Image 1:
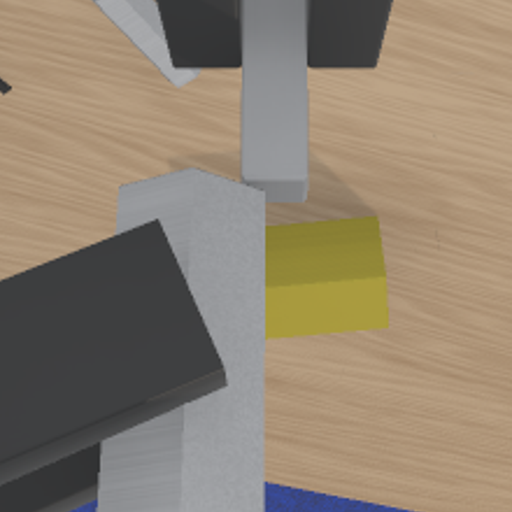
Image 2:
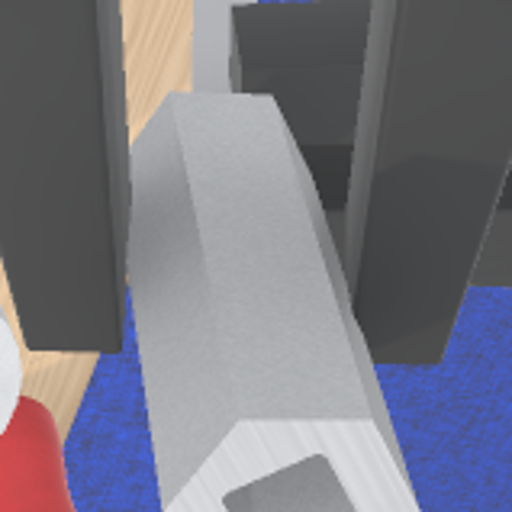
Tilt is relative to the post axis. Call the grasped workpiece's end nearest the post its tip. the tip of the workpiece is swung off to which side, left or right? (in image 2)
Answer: left
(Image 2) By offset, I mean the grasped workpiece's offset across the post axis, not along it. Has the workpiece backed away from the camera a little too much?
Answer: No
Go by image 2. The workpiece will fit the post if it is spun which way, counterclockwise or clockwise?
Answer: clockwise
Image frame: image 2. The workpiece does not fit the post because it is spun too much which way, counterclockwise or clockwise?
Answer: counterclockwise
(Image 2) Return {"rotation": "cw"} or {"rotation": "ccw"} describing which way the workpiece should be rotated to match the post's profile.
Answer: {"rotation": "cw"}
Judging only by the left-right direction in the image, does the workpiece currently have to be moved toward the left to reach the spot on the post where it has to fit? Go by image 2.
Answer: No
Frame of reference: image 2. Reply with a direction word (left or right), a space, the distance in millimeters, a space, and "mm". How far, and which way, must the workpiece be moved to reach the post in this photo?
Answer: right 1 mm
